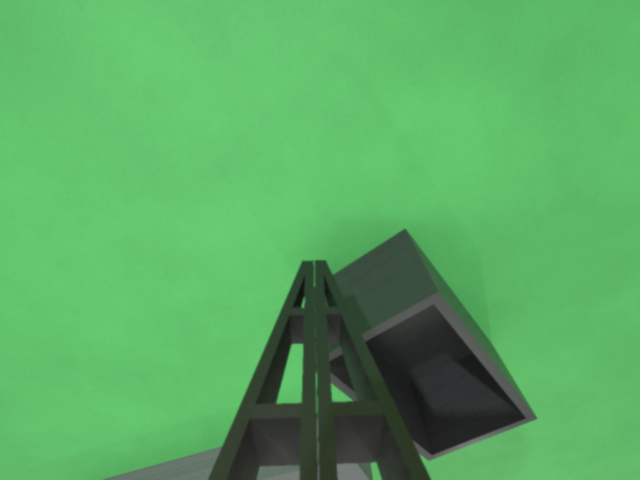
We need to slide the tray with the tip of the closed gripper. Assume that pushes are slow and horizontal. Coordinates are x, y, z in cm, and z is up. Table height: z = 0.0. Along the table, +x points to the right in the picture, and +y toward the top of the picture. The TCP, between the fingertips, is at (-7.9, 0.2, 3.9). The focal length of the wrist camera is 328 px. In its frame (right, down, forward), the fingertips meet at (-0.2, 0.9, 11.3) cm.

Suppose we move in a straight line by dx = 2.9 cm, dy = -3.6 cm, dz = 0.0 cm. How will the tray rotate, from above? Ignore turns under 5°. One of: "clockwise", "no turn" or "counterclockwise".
no turn
